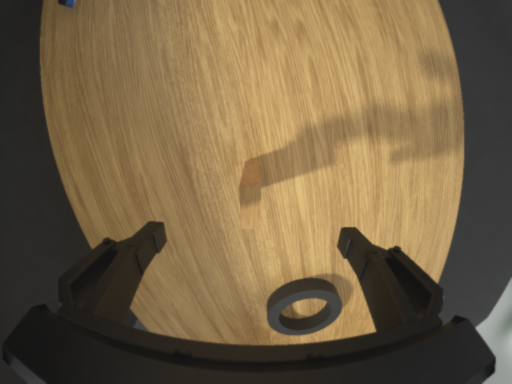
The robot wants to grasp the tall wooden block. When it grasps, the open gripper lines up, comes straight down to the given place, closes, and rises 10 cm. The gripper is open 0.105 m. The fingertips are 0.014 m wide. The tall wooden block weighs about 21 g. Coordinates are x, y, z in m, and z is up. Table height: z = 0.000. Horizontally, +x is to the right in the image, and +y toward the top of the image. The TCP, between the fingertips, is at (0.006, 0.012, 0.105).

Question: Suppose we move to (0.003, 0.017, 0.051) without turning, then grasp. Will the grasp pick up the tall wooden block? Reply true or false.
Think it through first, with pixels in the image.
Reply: Open fingertips: (185, 193) and (313, 197)
Their height above the table: 0.051 m
Way in: clear.
The fingers overlap it by 0.033 m from their tips.
Width at the pads: 0.013 m
Once gripped, the pads press on it head-on.
Weight: about 21 g
Center of mass: (251, 188), 0.003 m horizontally from the middle of where it's gripped
The pads can hold that.
Answer: true
